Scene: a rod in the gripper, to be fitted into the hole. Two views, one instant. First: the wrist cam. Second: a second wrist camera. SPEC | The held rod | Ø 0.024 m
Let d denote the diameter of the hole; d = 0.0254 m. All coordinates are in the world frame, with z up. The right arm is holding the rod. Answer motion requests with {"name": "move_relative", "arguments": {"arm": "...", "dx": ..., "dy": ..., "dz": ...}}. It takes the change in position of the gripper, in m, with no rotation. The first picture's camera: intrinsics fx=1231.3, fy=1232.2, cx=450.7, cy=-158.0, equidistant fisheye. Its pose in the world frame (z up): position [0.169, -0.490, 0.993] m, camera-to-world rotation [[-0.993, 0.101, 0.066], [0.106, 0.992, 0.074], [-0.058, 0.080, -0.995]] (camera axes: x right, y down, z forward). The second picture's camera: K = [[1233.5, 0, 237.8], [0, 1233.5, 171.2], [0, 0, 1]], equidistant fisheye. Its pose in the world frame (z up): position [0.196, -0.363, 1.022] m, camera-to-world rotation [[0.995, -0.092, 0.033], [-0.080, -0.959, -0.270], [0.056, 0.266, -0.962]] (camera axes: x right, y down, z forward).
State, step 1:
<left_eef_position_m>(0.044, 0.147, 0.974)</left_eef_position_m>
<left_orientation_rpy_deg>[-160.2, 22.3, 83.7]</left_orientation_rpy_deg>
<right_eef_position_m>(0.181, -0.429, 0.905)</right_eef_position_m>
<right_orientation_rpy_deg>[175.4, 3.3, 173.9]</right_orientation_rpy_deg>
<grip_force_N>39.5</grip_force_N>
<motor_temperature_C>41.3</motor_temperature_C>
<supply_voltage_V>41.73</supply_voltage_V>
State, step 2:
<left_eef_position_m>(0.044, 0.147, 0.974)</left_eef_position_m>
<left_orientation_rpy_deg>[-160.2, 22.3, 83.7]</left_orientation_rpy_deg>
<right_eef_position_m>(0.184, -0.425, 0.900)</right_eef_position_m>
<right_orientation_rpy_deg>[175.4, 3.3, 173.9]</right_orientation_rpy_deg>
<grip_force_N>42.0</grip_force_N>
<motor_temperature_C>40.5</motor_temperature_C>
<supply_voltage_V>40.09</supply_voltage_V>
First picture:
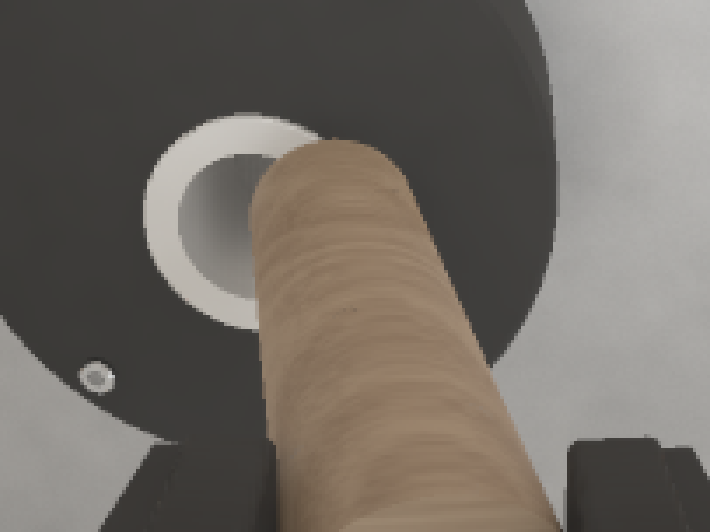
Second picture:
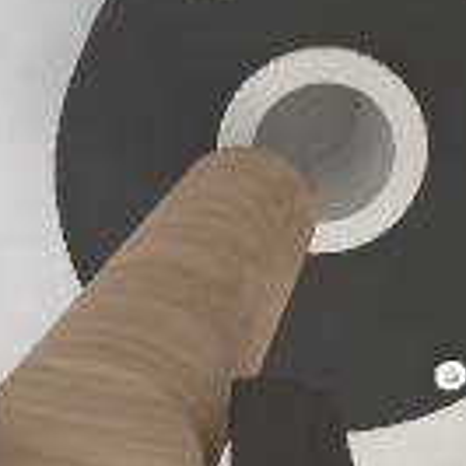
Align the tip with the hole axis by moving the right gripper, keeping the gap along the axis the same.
{"name": "move_relative", "arguments": {"arm": "right", "dx": 0.015, "dy": 0.006, "dz": 0.000}}
